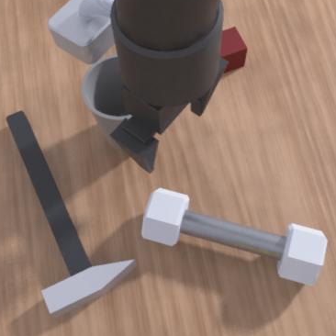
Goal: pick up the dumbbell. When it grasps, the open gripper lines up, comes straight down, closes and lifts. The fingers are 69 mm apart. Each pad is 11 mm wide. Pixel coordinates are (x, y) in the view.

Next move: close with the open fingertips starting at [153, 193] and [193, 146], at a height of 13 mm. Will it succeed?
No.
